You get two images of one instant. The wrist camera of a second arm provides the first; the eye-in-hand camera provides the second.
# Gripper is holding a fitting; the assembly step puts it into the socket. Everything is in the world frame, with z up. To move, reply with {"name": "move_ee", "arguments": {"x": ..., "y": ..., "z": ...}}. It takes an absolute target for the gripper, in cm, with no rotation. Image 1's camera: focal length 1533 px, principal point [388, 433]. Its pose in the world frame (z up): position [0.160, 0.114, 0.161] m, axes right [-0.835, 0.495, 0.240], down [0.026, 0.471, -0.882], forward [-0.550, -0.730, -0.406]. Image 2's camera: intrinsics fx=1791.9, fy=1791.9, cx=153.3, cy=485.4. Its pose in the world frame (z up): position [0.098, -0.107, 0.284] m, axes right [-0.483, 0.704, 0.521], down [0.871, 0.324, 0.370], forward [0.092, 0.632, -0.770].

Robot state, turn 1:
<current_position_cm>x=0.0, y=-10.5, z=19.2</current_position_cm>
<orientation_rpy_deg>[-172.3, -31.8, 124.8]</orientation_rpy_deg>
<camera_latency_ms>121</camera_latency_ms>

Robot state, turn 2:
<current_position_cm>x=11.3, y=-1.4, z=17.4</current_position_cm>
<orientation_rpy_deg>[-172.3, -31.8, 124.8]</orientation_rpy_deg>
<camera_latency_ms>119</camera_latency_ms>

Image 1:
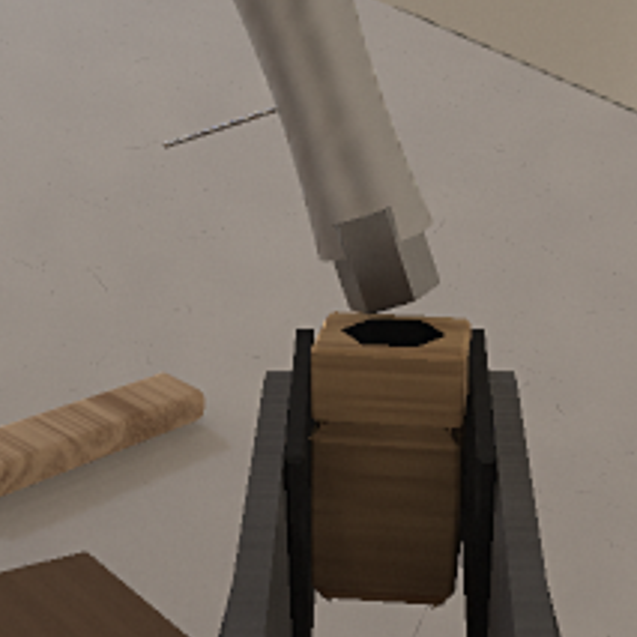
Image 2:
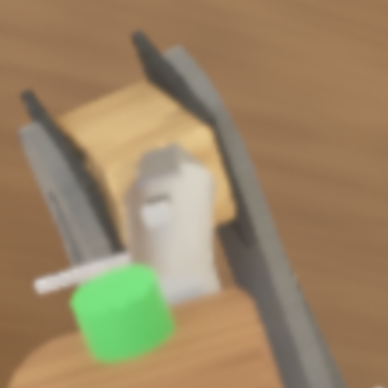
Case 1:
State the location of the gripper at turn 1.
x=0.0, y=-10.5, z=19.2
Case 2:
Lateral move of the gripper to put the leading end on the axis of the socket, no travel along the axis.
{"name": "move_ee", "arguments": {"x": 11.5, "y": -1.1, "z": 17.4}}
